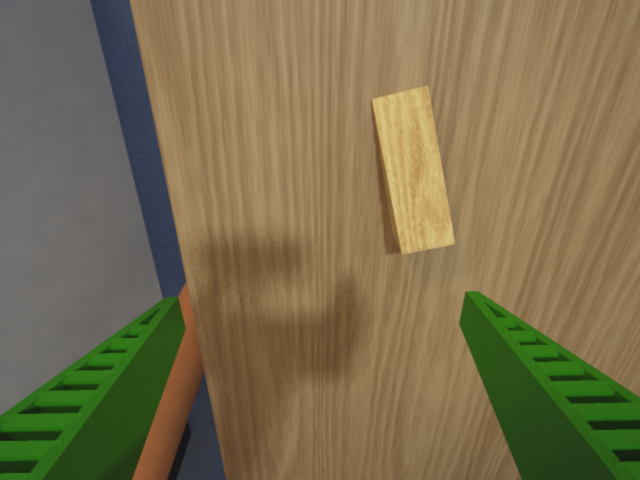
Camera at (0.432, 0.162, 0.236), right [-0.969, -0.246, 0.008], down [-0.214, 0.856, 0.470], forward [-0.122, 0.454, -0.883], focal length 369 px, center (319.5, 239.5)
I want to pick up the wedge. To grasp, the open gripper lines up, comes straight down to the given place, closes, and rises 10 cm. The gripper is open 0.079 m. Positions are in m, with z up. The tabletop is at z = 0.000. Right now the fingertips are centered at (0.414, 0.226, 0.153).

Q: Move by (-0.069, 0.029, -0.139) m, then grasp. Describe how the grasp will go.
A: It's held firmly, and lifts cleanly.

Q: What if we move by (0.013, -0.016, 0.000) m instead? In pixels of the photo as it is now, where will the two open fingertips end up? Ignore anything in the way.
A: (136, 255) and (442, 249)

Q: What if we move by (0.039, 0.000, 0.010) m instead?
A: (10, 309) and (331, 302)

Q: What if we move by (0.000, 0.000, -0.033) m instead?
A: (211, 254) and (430, 250)

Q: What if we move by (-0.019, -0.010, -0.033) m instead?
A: (268, 241) and (490, 237)

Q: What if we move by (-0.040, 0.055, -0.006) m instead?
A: (283, 435) and (492, 431)

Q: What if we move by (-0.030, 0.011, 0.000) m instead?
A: (277, 358) and (536, 353)

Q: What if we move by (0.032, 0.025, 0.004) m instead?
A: (61, 366) and (331, 361)

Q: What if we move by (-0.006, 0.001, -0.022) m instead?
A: (221, 276) and (455, 271)
